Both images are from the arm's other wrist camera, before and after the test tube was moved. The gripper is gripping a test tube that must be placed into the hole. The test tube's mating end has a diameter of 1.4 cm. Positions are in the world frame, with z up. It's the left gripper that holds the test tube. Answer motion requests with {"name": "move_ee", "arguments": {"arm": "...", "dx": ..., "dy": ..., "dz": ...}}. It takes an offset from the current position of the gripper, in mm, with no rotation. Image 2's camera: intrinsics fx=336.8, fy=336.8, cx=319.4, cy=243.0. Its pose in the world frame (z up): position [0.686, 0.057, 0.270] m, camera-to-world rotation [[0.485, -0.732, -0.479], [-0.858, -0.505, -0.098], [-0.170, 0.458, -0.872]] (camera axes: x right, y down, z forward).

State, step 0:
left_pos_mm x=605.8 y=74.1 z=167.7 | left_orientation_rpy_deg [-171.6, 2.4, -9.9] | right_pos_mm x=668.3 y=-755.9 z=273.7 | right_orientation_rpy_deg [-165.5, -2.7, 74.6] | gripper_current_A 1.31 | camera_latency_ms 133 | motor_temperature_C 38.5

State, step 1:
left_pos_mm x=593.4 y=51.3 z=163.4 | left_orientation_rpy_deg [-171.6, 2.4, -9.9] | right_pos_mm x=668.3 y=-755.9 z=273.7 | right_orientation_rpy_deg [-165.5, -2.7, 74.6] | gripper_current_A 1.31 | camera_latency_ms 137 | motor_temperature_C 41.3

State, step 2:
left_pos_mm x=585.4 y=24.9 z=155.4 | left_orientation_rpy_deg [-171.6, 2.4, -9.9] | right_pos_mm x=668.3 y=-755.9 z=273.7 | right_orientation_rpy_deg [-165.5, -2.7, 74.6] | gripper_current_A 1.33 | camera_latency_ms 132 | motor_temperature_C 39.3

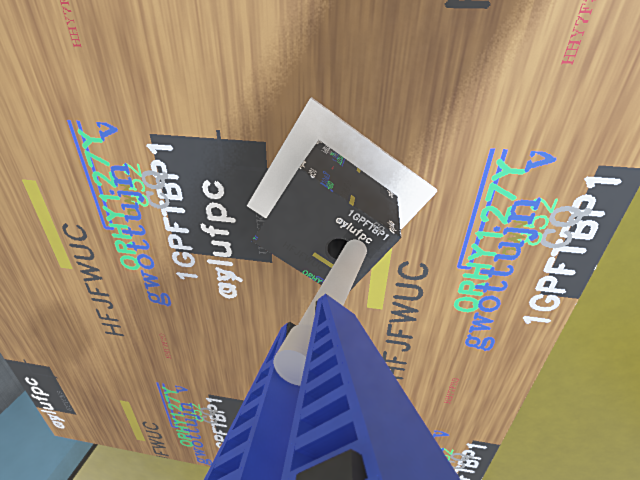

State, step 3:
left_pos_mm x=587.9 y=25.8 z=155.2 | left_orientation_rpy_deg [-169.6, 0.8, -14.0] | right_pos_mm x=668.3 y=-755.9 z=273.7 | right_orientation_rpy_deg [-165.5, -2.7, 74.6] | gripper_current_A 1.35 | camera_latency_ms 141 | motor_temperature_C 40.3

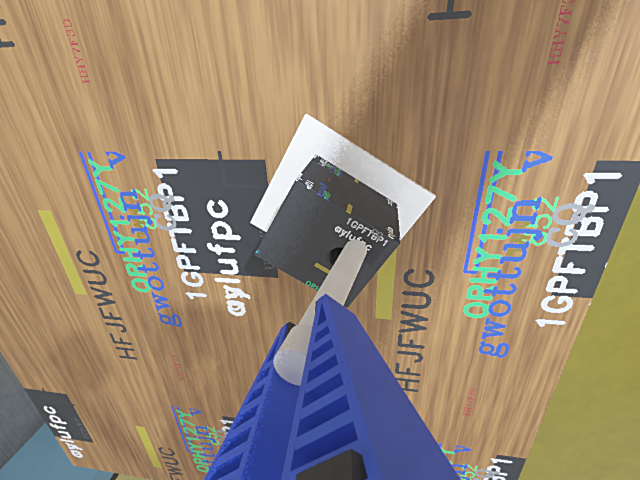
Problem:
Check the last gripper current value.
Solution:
1.35 A
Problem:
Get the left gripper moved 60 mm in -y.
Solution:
{"name": "move_ee", "arguments": {"arm": "left", "dx": 0.0, "dy": -60.0, "dz": 0.0}}
